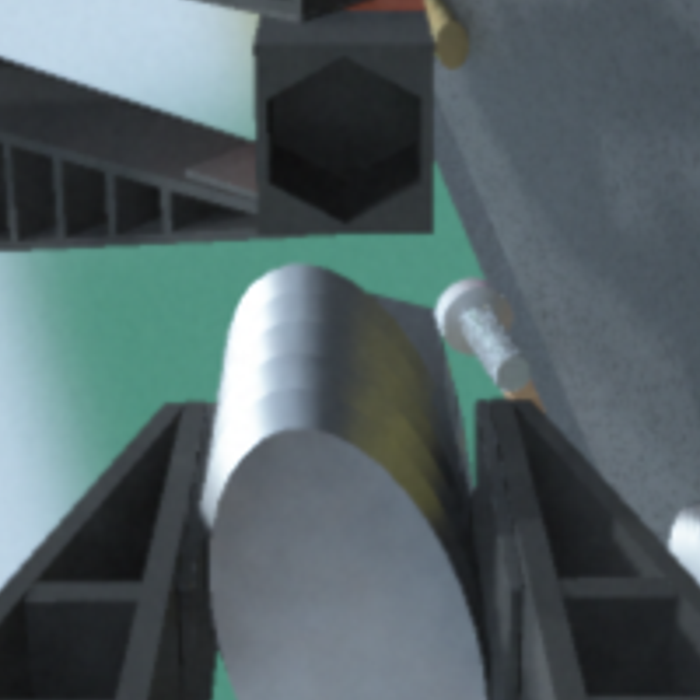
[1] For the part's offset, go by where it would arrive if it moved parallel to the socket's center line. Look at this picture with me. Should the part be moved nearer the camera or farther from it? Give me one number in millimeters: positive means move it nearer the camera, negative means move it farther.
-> +6.9 mm

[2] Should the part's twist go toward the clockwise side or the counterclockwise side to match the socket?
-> clockwise

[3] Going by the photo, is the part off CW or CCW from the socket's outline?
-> It's off 14° CCW.

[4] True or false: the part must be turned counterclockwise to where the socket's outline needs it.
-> False
